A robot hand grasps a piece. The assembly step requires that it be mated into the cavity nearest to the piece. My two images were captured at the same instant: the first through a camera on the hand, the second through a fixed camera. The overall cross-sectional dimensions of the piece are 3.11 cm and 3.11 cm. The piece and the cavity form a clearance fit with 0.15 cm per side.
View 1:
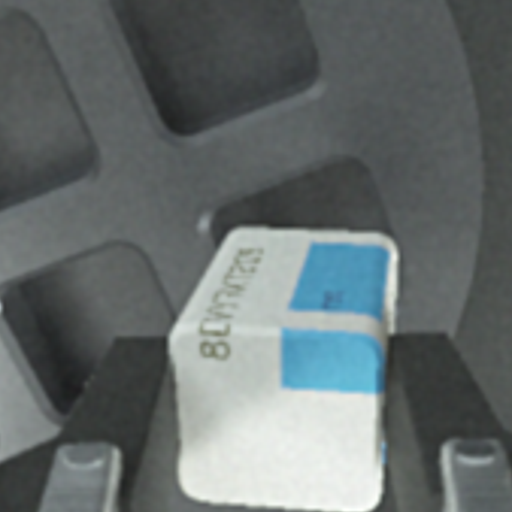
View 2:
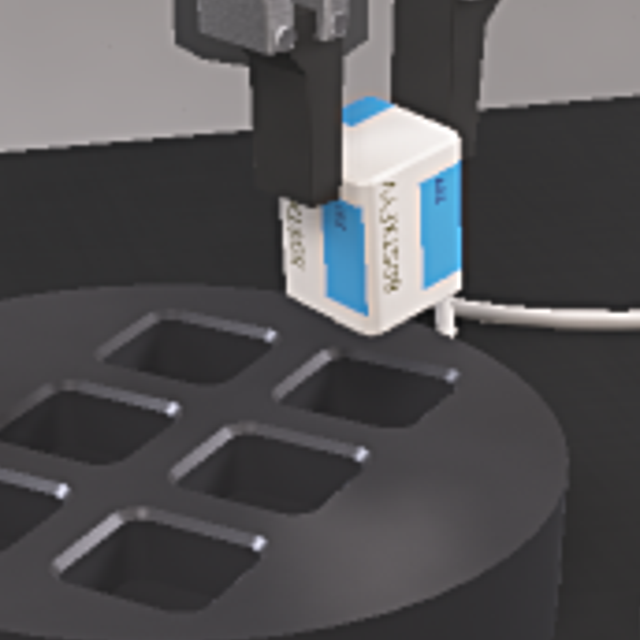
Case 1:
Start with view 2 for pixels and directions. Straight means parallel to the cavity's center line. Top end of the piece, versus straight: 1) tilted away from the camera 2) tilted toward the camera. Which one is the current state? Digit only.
2

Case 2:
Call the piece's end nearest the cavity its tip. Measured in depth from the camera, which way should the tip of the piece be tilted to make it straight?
Toward the camera

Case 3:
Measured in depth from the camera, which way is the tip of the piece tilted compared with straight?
Away from the camera

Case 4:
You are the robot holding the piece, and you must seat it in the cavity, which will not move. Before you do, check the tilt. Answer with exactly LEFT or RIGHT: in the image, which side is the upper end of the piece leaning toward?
LEFT

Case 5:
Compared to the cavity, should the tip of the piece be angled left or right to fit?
Left.

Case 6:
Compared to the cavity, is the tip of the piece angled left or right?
Right.

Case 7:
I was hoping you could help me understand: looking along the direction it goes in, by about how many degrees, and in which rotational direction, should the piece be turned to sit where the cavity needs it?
20° counterclockwise

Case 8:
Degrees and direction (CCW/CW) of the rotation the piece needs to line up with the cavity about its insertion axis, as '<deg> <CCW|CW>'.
20 CCW
